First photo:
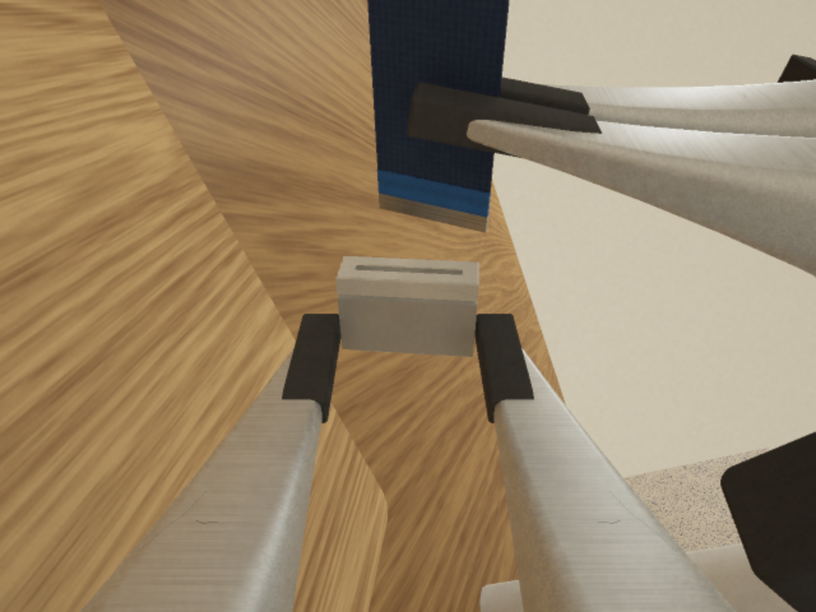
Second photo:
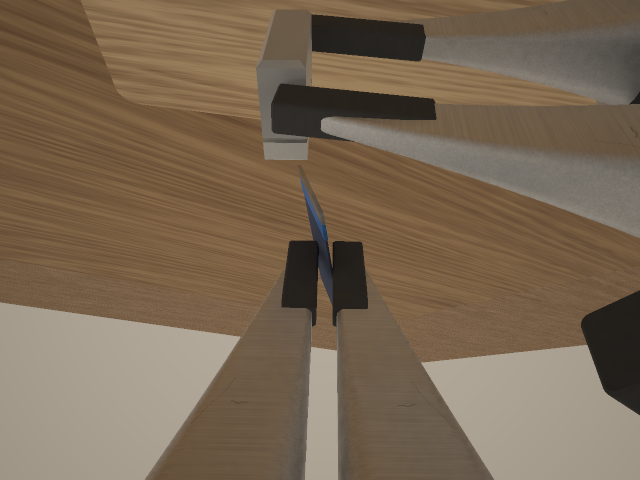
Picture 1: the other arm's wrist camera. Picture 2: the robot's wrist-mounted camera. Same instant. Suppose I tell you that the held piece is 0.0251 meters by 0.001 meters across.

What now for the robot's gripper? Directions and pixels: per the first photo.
Swing the held piece's back end 8° away from the camera, pivoting on its leading end. Turn it 17° counterclockwise, as seen from its back end. Shift the held piece 5.3 mm left and 5.5 mm away from the camera. Then push it straight in.
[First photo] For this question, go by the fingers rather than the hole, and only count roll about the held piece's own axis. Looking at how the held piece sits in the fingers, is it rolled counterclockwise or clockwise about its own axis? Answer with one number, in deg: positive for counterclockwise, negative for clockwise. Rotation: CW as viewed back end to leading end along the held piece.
-17
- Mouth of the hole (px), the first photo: [408, 269]
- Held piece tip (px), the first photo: [431, 219]
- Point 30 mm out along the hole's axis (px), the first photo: [408, 151]
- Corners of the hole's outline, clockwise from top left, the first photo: [356, 264], [462, 269], [462, 274], [354, 269]
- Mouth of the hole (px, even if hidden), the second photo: [290, 124]
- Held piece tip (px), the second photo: [309, 187]
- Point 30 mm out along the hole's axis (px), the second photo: [294, 210]
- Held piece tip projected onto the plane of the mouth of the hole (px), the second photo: [308, 136]
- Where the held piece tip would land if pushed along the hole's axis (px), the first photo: [430, 281]
